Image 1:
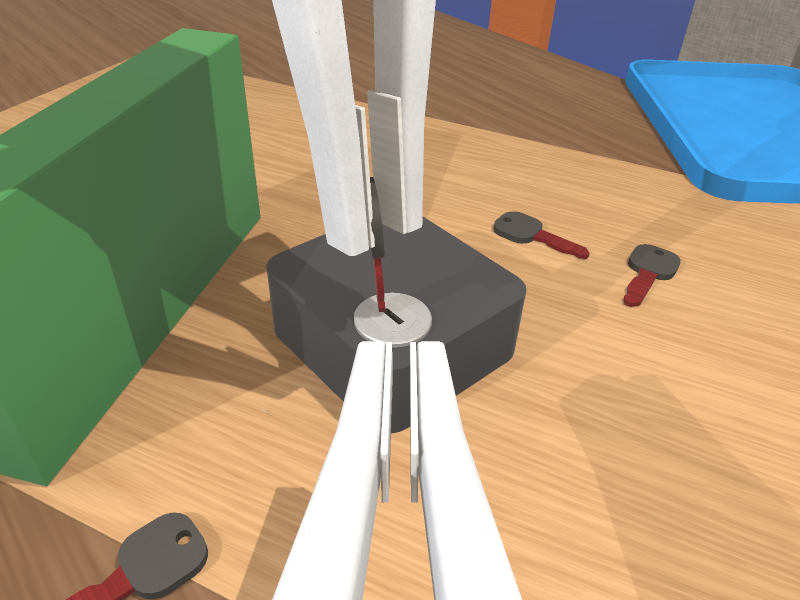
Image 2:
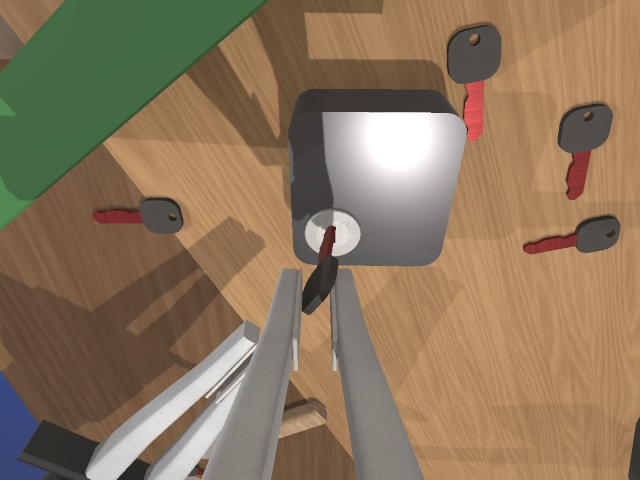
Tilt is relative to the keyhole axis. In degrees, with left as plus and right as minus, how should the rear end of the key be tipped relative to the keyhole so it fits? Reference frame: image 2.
-6°
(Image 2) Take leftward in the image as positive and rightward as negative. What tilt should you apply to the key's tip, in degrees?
6°
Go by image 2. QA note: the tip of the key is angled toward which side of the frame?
Right
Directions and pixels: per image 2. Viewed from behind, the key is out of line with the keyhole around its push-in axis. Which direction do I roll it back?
Counterclockwise
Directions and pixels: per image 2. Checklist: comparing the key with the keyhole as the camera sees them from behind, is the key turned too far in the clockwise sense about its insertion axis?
Yes
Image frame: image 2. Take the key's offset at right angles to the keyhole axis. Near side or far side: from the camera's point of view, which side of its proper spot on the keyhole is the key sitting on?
Near side
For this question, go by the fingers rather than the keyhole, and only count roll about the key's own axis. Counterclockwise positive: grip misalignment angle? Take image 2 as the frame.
-32°
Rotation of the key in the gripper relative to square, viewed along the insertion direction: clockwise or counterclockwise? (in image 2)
Clockwise
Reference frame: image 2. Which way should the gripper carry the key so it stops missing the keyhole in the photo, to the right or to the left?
It should carry it to the right.
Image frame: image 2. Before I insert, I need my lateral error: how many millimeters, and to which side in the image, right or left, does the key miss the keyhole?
1.3 mm, left
